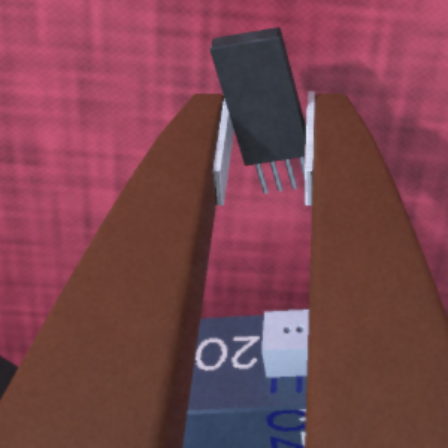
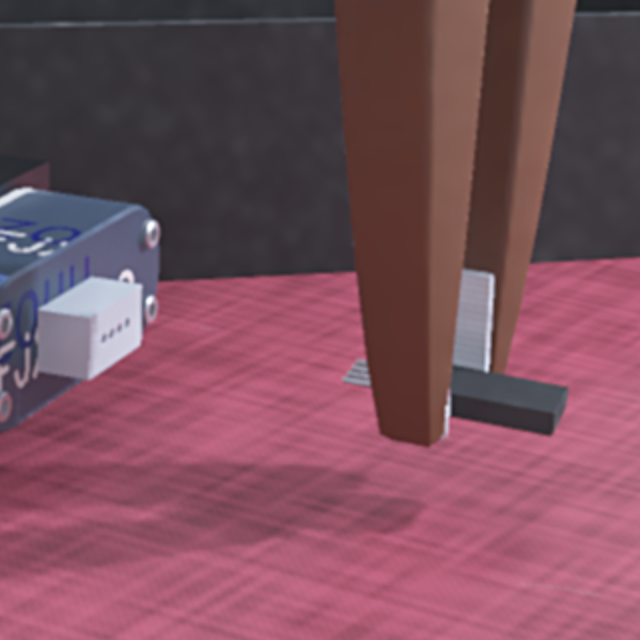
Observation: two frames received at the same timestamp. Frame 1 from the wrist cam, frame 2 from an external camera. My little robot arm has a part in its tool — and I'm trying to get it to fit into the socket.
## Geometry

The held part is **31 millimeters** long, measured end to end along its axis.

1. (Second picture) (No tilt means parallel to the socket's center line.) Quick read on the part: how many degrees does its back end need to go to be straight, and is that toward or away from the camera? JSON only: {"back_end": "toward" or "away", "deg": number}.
{"back_end": "toward", "deg": 8.1}
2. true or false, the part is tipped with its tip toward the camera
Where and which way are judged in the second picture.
true
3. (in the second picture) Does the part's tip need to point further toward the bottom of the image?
Yes
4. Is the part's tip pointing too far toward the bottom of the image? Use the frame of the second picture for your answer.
No
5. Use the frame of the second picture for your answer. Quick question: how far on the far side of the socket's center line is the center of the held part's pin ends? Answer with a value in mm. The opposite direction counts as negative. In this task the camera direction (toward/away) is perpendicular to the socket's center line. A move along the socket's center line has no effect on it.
0
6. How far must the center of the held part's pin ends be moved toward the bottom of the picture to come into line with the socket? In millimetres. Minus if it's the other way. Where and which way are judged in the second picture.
0
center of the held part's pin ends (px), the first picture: (287, 188)
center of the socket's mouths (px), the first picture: (306, 328)
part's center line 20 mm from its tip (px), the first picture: (260, 92)
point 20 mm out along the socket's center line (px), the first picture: (296, 256)
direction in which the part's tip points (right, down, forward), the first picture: [0.19, 0.85, 0.48]
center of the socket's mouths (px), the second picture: (115, 331)
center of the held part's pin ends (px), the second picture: (349, 370)
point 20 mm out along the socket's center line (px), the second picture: (242, 352)
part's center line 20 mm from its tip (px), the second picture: (487, 397)
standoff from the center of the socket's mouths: 36 mm
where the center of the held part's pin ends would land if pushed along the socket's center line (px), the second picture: (115, 332)
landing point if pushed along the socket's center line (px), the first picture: (306, 327)
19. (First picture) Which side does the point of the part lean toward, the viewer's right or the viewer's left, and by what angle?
The viewer's right, 6.3°
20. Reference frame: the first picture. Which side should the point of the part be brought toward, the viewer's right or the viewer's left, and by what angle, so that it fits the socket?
The viewer's left, 6.3°
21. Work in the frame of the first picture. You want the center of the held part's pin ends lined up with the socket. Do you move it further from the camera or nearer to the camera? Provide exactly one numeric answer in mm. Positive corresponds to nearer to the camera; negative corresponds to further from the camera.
0
